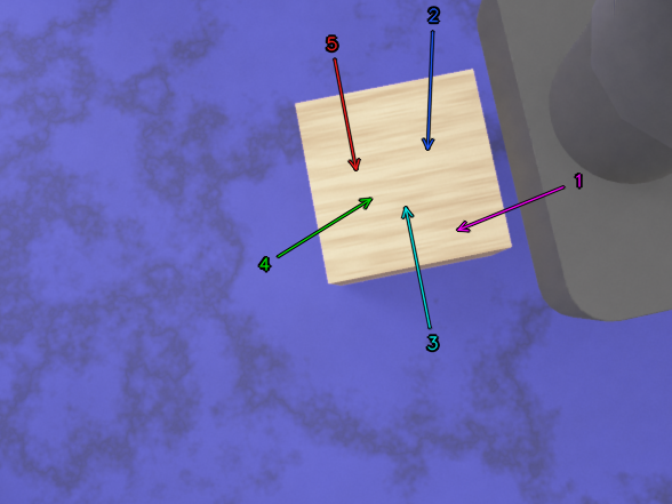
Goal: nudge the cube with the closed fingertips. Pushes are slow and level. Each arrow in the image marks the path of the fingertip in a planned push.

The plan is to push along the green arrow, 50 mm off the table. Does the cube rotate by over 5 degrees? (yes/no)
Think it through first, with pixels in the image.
The push goes from (278, 256) to (370, 199).
In the image, it goes mostly right.
The center of mass is at (401, 185). Projected to the push's height, it's at (402, 179).
The push's line passes through the center of mass.
Pushing right, through the center of mass, slides it with almost no turn.
Answer: no
